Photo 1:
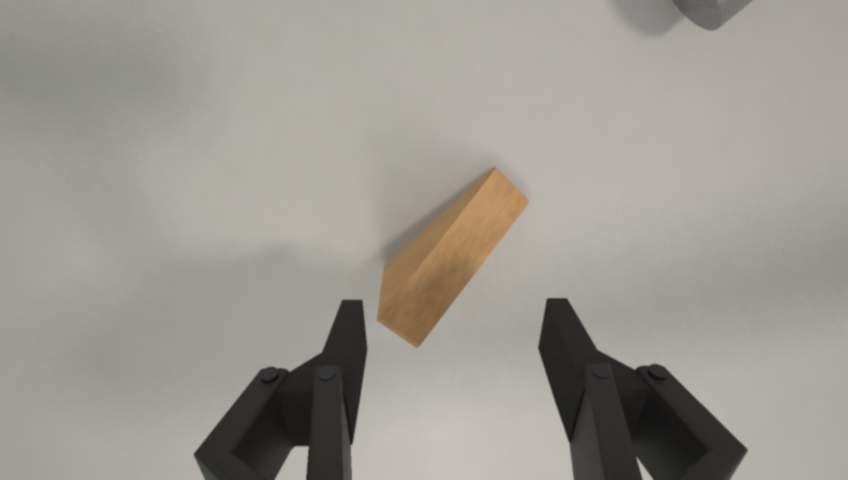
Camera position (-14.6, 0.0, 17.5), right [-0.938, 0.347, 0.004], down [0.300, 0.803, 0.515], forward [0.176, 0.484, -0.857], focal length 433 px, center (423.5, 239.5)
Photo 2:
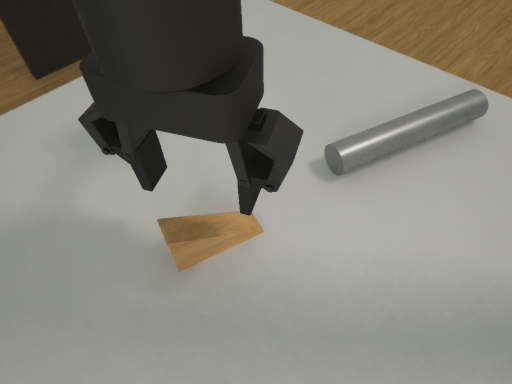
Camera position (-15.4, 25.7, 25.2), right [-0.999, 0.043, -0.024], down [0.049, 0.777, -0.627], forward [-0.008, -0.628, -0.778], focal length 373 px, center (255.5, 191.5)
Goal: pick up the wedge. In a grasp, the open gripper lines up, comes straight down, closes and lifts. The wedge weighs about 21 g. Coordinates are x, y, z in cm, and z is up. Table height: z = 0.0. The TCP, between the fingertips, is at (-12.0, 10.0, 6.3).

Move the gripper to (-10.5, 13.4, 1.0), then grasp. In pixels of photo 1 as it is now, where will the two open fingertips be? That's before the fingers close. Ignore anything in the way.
(377, 309) and (501, 309)

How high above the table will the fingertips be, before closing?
1.0 cm

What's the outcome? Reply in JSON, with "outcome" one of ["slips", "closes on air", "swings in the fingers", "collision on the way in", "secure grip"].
{"outcome": "slips"}

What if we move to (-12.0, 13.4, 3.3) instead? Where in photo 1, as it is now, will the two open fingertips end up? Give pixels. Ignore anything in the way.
(405, 334) and (542, 333)

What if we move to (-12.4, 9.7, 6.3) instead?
(372, 317) and (551, 316)

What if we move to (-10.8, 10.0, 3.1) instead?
(346, 281) and (494, 279)

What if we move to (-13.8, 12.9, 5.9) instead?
(441, 360) and (602, 359)
